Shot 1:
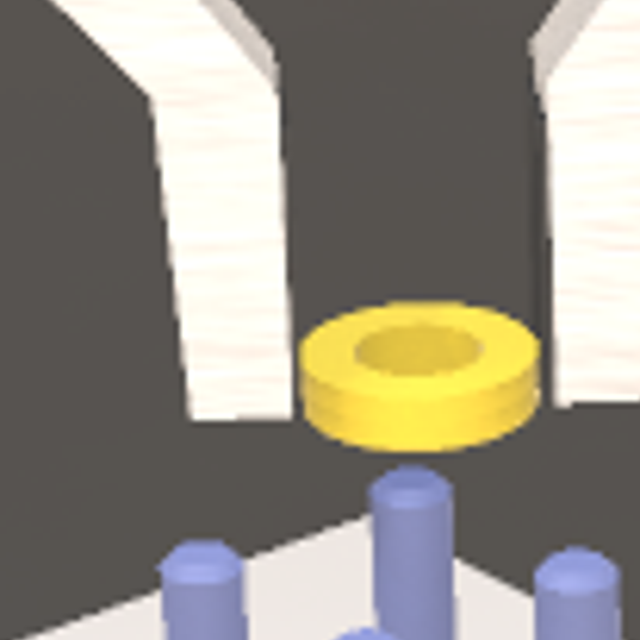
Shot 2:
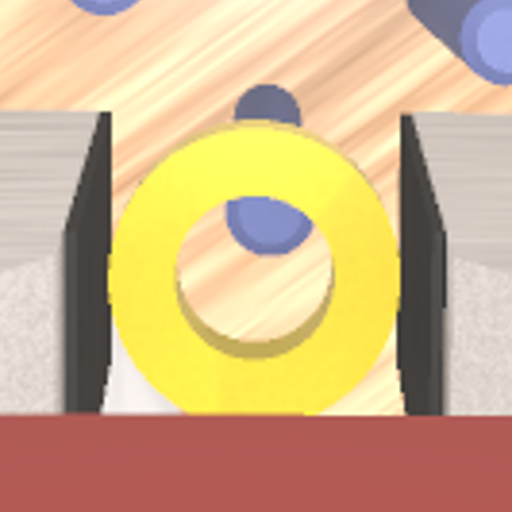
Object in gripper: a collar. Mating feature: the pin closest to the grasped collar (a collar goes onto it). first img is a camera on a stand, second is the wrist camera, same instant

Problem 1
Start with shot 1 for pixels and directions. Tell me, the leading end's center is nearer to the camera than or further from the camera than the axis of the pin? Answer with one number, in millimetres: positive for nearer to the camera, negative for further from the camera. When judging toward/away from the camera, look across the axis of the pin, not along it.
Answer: -2.8
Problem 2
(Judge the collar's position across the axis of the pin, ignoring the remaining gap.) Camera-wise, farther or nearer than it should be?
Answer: Farther
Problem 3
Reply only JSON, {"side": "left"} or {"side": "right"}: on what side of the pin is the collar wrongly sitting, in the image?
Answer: {"side": "right"}
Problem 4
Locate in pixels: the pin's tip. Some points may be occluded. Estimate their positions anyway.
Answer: (410, 478)
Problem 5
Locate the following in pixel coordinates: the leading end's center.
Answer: (420, 403)
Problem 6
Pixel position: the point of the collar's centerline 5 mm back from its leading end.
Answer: (418, 354)
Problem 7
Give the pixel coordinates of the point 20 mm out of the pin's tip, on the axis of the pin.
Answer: (403, 282)
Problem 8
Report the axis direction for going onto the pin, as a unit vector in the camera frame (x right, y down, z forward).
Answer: [0.01, 0.87, 0.50]
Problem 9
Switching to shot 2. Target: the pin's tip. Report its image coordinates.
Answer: (270, 212)
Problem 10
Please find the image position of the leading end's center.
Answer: (254, 262)
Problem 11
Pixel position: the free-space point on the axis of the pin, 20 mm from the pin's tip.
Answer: (272, 263)
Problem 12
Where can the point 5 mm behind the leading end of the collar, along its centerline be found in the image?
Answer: (254, 276)
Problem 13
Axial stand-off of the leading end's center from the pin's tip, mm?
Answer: 6.5 mm
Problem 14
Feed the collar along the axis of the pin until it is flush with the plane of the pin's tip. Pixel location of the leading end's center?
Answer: (254, 245)
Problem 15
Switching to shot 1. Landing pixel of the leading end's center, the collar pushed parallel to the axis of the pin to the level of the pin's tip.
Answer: (422, 466)
